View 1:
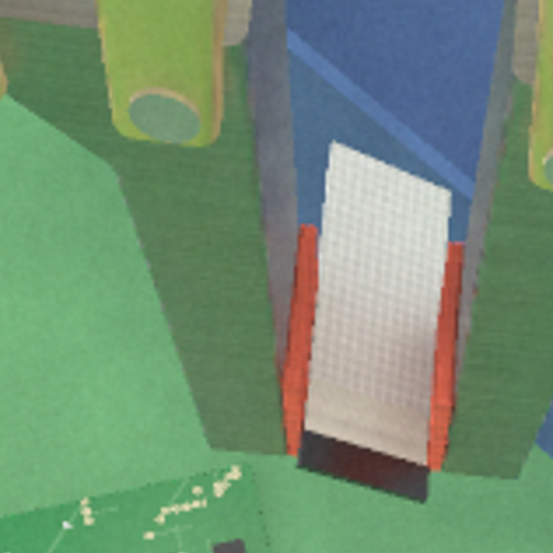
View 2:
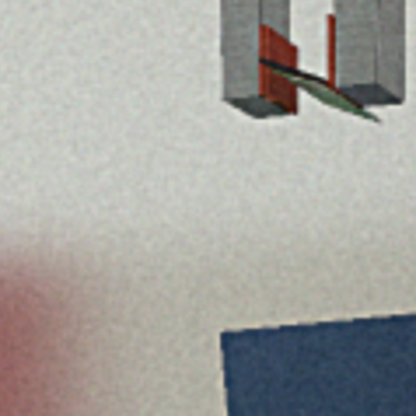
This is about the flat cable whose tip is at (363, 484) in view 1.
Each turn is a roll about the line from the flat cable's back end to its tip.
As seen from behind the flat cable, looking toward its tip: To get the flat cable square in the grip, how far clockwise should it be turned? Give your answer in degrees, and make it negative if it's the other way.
25
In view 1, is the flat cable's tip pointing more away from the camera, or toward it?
toward
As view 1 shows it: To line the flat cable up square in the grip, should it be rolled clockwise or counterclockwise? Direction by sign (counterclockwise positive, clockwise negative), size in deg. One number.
25
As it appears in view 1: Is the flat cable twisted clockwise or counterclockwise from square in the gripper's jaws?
clockwise
